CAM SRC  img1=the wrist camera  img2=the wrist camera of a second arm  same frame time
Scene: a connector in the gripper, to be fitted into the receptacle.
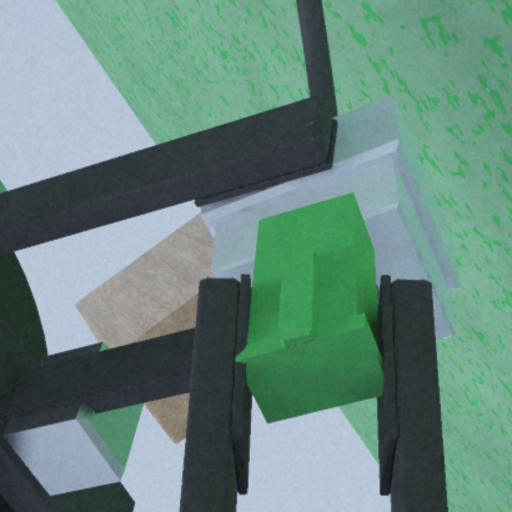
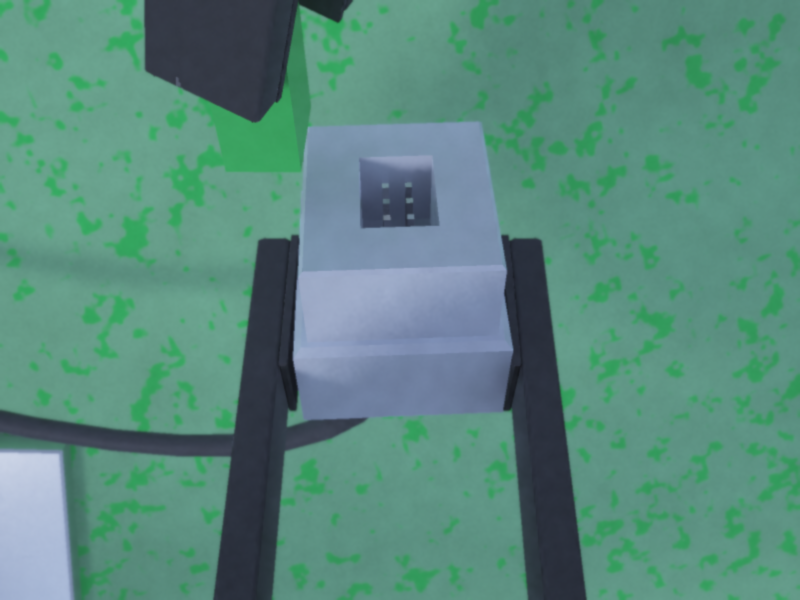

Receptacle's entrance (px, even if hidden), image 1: (336, 305)
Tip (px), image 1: (317, 233)
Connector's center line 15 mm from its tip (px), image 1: (315, 317)
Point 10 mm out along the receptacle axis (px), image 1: (338, 359)
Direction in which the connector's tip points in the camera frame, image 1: [0.02, -0.64, 0.77]
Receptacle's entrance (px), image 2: (397, 190)
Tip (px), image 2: (270, 139)
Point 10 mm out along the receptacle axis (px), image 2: (397, 112)
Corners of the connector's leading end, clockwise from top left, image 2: (241, 107), (311, 108), (301, 174), (226, 174)
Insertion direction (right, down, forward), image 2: [0.00, 0.65, 0.76]
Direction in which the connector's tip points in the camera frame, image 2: [0.01, 0.64, 0.77]
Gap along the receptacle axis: 4.8 mm
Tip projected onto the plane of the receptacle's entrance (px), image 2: (275, 175)
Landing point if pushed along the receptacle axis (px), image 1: (316, 209)
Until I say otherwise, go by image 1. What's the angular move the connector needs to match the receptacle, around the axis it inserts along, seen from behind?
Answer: 4 degrees counterclockwise
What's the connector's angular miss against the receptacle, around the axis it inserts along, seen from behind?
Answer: 4 degrees clockwise
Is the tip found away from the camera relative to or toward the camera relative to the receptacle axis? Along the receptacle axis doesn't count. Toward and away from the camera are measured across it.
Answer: Toward
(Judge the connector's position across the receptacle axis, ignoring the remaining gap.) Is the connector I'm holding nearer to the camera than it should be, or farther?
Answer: It's nearer than it should be.
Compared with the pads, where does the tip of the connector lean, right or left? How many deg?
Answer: 1 degree right
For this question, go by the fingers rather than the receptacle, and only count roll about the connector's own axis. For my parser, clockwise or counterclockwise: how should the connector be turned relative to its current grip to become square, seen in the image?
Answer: clockwise
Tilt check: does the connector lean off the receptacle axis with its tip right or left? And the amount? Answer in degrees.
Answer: 1 degree right
